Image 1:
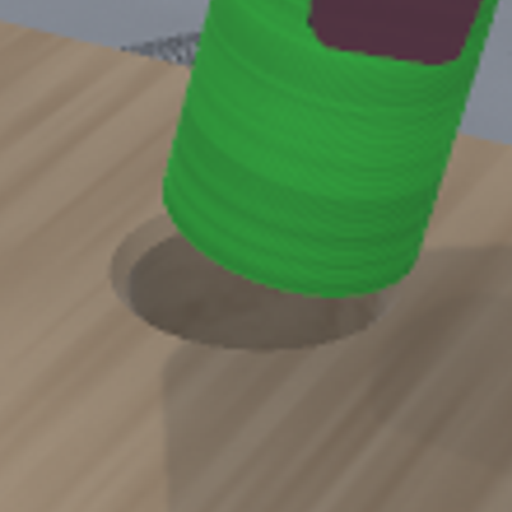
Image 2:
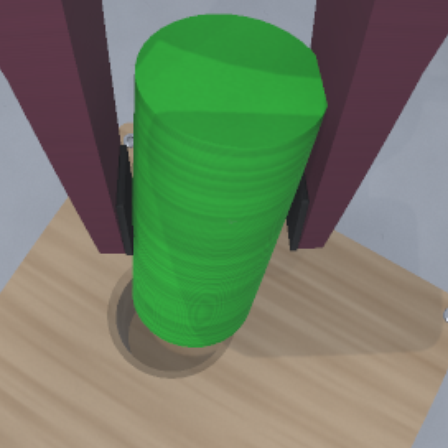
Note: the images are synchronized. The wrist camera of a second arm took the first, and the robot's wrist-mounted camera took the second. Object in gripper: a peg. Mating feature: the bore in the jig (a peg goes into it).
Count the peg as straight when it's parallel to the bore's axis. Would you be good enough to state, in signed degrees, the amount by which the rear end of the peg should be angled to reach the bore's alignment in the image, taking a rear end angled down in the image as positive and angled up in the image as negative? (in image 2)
+12.1°

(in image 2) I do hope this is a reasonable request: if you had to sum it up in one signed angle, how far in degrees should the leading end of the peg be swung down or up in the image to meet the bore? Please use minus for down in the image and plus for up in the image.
+12.1°

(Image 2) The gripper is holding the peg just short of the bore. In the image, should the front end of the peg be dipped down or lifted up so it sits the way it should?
up

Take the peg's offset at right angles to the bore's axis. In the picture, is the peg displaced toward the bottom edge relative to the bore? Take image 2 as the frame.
No

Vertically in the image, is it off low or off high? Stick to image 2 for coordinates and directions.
High

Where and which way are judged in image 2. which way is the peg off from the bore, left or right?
right

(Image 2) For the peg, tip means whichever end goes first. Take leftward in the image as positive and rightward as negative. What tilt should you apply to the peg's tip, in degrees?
-5.5°
